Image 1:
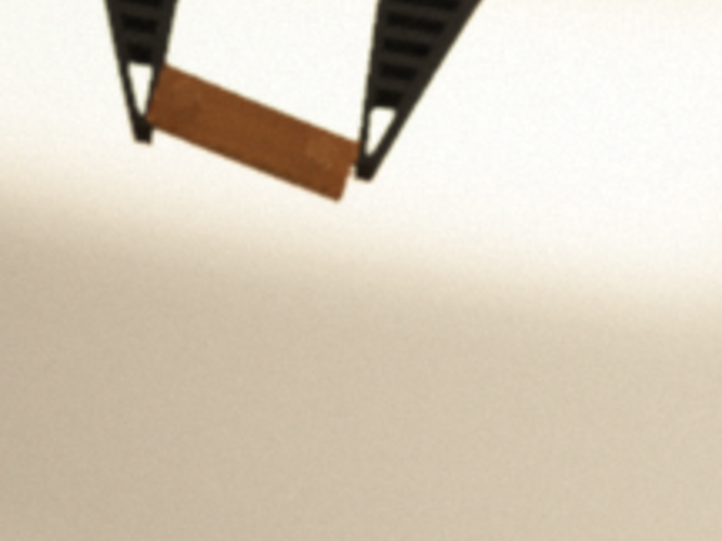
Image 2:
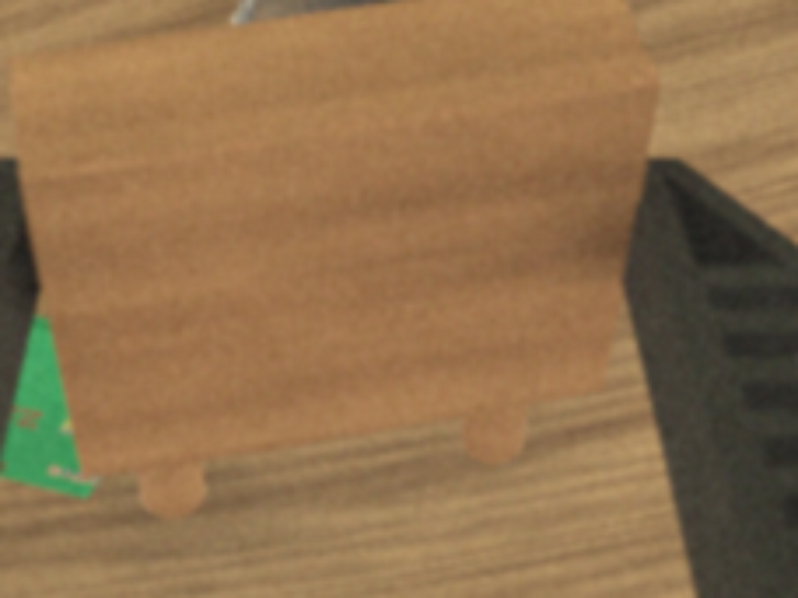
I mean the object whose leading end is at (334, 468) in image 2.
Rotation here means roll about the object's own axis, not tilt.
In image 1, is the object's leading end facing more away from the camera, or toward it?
Toward
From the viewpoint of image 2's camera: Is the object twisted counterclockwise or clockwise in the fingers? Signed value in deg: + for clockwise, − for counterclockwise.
-11
